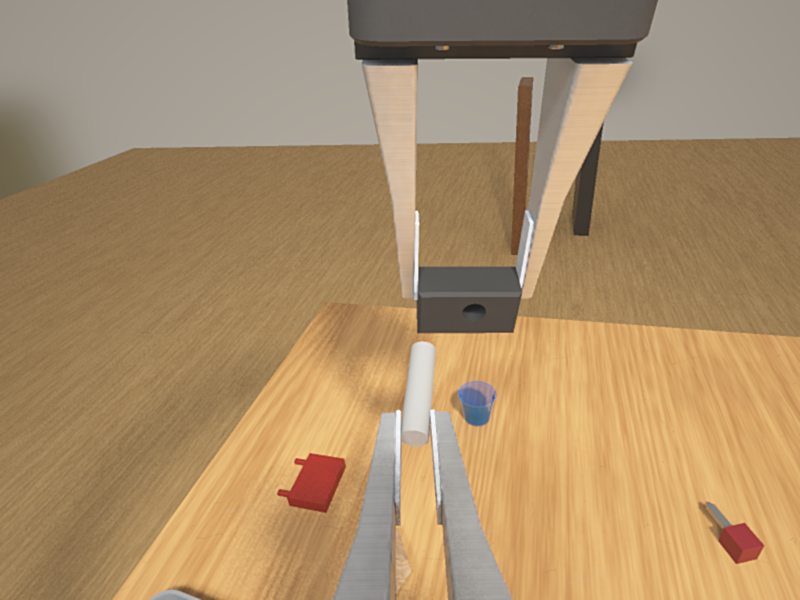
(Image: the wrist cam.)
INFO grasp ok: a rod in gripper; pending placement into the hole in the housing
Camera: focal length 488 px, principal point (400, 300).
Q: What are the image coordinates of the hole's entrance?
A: (474, 312)

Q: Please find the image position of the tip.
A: (423, 350)

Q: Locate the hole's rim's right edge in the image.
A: (486, 311)

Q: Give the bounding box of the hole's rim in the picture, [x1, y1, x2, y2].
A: [462, 303, 486, 320]

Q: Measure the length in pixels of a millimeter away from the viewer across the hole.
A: 1.6

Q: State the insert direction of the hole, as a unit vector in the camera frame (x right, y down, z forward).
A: [0.00, -0.68, 0.73]

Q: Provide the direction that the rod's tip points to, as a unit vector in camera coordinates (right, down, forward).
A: [0.11, -0.67, 0.73]

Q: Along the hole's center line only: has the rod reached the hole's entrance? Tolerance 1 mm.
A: No

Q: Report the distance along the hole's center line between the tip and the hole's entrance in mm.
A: 24 mm

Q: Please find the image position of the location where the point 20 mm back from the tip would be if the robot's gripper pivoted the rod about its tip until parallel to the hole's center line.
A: (425, 390)

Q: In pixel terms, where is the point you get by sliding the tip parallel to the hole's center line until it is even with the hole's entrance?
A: (421, 308)

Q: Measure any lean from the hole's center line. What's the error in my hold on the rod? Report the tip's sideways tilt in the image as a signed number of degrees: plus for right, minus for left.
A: 6°

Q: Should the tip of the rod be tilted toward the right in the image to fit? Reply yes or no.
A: no

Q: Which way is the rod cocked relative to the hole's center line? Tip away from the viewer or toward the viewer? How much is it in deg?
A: Away, 1°

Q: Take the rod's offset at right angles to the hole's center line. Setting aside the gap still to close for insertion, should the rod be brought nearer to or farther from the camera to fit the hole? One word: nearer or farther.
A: farther

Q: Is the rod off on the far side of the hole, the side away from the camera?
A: No
